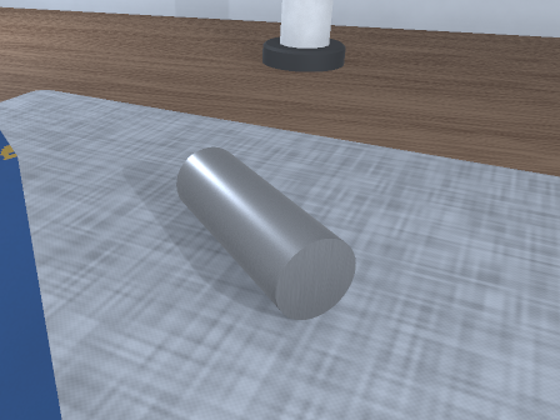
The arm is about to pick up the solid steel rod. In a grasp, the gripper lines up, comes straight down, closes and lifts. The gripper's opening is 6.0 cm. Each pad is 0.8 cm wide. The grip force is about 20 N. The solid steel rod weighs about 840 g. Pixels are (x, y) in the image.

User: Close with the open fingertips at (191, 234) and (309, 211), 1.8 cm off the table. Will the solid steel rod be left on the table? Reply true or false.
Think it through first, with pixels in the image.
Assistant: Way in: clear.
The fingers overlap it by 1.9 cm from their tips.
Width at the pads: 3.6 cm
Once gripped, the pads press on it head-on.
Weight: about 840 g
Center of mass: (253, 221), 0.1 cm horizontally from the middle of where it's gripped
The pads can hold that.
Answer: false
